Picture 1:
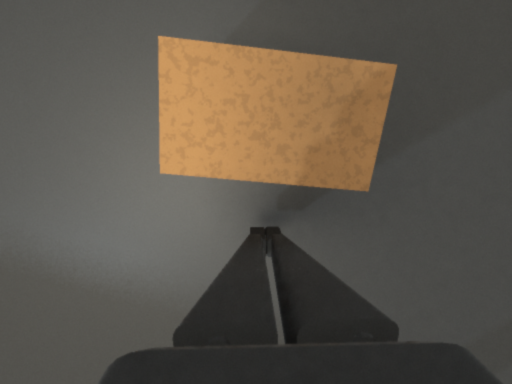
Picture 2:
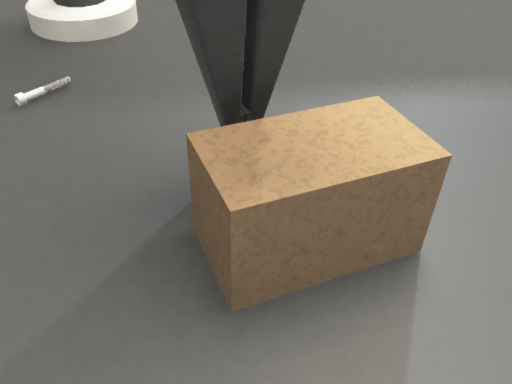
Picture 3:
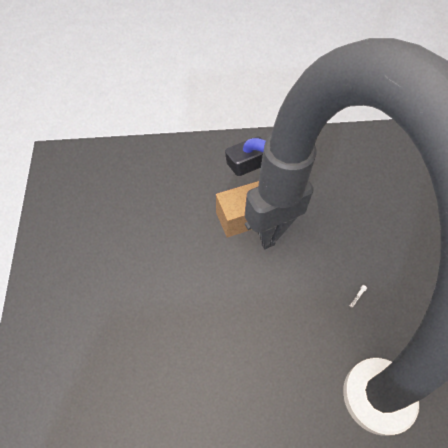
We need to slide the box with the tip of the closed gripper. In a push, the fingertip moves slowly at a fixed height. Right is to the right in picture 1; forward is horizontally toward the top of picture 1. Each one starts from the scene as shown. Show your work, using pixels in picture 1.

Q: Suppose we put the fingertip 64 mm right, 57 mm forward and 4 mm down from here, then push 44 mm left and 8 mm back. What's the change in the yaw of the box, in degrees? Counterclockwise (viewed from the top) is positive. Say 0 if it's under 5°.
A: Center of mass: (268, 124)
Path: (371, 142) to (297, 155)
Looking along the push, its line passes 20 mm left of the center of mass.
Pushing on the left turns it clockwise.
Answer: -14

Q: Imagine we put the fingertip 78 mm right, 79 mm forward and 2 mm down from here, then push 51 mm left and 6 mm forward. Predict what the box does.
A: Center of mass: (268, 124)
Path: (401, 104) to (313, 92)
Looking along the push, its line passes 20 mm right of the center of mass.
Pushing on the right turns it counterclockwise.
Answer: It slides, and turns counterclockwise by about 15° (seen from above).
